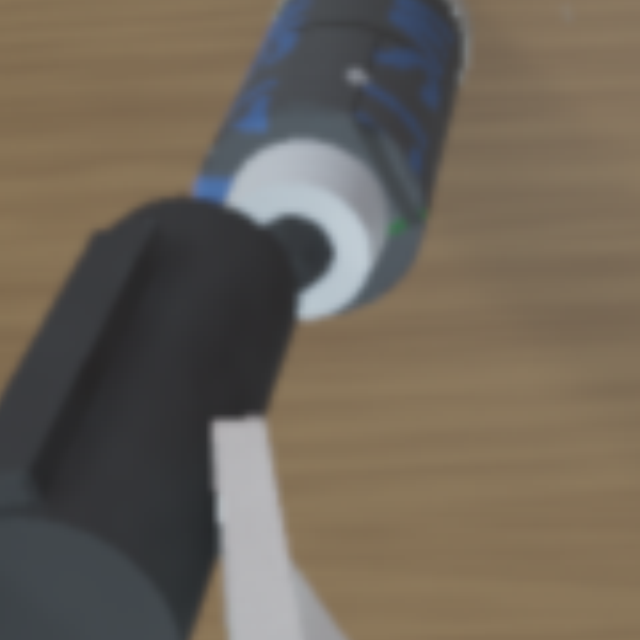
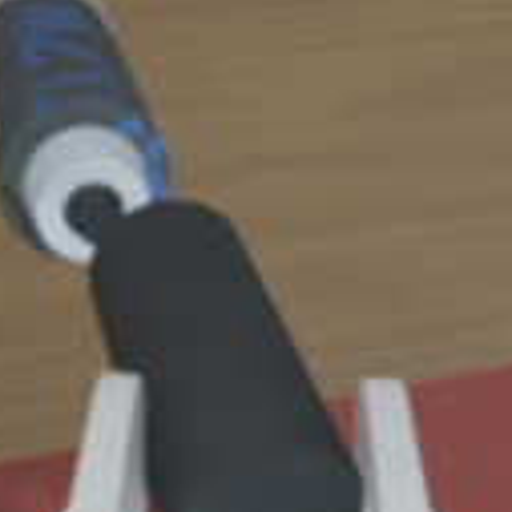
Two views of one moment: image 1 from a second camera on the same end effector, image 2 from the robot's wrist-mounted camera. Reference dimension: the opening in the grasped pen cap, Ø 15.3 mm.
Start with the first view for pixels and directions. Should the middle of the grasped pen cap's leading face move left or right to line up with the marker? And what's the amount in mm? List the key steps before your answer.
Leading end at [194, 291], marker at [284, 276]
Gap along the axis ≈ 7.1 mm
Pushed straight on, it lands at [211, 254]
Its miss has a component of 76.6 px left
Scale that way ≈ 11.8 px/mm
Offset = 76.6 / 11.8 = 6.5 mm
So: right, 6.5 mm
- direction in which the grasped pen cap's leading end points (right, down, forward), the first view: [0.26, -0.44, 0.86]
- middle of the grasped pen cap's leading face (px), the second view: [167, 270]
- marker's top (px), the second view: [100, 230]
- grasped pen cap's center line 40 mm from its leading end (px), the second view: [252, 485]
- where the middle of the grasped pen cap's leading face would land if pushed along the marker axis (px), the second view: [155, 240]
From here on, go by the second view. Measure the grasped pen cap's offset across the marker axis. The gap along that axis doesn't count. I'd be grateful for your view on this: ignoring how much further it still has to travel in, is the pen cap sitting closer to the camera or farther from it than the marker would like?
farther
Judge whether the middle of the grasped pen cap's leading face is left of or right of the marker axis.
right
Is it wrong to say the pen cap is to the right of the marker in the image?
No
